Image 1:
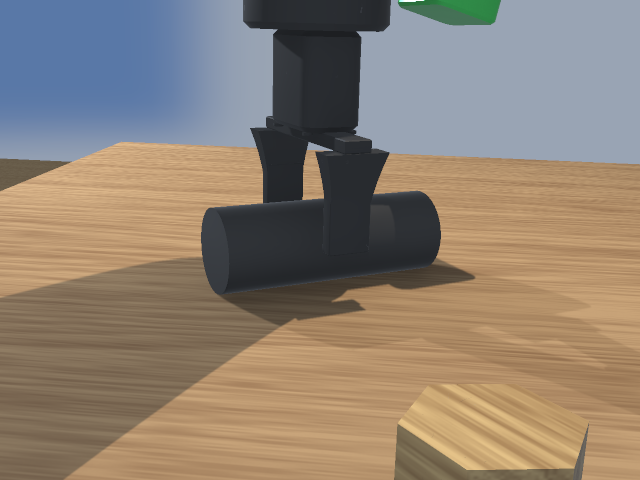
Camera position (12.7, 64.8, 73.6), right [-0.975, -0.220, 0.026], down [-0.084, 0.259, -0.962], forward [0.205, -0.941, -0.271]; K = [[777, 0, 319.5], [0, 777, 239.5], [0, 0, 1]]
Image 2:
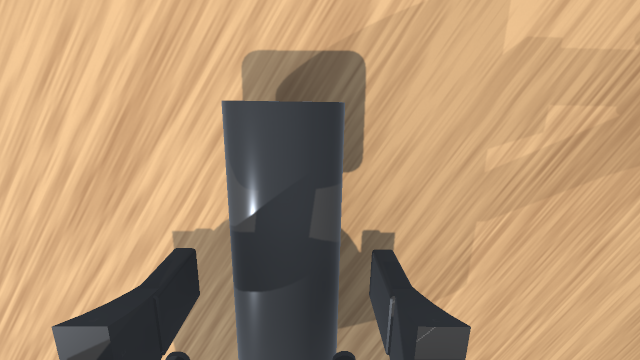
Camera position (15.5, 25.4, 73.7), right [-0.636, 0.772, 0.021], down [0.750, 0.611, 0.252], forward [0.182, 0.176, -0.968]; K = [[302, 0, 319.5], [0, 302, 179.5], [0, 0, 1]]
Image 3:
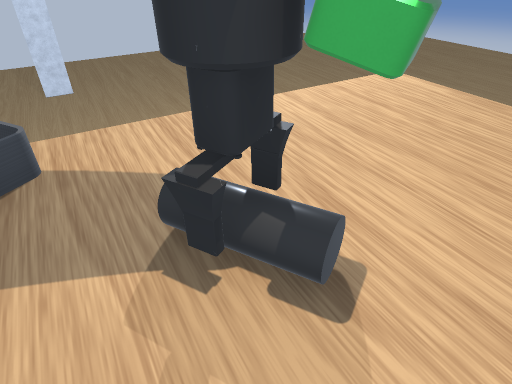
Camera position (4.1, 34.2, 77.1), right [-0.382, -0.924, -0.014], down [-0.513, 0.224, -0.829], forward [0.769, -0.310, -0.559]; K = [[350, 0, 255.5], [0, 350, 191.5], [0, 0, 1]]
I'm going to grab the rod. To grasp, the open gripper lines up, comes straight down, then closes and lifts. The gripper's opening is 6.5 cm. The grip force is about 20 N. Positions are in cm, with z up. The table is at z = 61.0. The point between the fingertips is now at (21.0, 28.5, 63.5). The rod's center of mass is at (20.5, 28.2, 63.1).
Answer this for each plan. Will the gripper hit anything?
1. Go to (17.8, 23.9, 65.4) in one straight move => No
